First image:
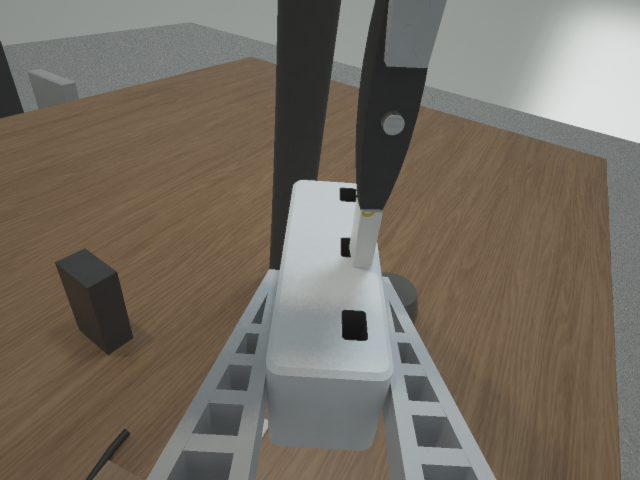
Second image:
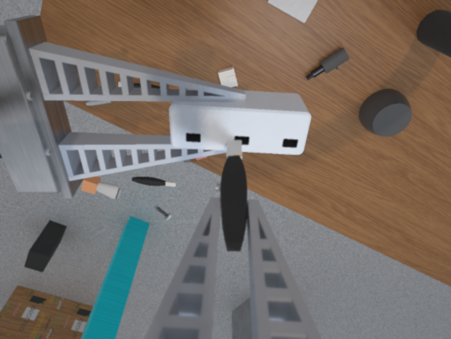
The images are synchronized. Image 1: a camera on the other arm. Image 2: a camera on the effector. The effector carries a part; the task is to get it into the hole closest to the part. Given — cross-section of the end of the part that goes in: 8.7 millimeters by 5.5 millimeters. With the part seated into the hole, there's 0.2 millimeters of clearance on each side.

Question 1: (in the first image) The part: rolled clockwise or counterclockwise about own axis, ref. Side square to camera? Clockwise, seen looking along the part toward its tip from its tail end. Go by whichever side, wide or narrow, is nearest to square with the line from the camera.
Counterclockwise
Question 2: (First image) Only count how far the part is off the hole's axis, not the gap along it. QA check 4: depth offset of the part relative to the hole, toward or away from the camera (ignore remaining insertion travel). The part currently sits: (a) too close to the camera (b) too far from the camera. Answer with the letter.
a
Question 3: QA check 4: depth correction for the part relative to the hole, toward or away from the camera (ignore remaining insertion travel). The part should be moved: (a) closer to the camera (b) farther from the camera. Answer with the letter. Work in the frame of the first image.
b
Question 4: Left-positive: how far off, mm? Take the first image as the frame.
-3 mm
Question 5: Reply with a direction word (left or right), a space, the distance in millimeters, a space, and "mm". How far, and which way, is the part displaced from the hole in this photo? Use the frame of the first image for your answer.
right 3 mm
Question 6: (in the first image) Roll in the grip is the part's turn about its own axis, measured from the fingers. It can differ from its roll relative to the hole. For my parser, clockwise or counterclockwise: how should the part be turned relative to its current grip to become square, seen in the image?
clockwise
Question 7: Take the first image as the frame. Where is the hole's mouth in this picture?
(350, 247)
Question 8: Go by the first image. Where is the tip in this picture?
(360, 256)
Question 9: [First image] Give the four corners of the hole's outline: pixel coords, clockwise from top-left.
(340, 237), (360, 238), (361, 258), (340, 256)
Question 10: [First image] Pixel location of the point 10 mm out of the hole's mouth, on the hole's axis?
(354, 219)
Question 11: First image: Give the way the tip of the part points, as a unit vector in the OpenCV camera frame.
[-0.07, 0.78, 0.62]
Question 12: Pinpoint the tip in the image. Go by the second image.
(234, 144)
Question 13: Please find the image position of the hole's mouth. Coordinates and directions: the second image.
(241, 140)
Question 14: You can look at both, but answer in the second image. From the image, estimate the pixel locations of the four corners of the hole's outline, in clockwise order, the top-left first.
(234, 135), (249, 136), (248, 145), (233, 144)
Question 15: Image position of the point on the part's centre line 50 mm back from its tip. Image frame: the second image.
(234, 197)
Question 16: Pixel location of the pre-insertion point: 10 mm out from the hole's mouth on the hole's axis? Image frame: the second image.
(242, 148)
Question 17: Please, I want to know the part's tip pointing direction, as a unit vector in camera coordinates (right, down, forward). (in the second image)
[0.03, -0.56, 0.83]
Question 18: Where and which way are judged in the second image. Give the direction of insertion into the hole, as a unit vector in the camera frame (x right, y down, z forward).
[0.03, -0.55, 0.83]
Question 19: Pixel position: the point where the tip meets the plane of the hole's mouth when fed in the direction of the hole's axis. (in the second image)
(234, 143)
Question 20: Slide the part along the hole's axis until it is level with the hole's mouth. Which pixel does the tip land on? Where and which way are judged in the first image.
(360, 257)
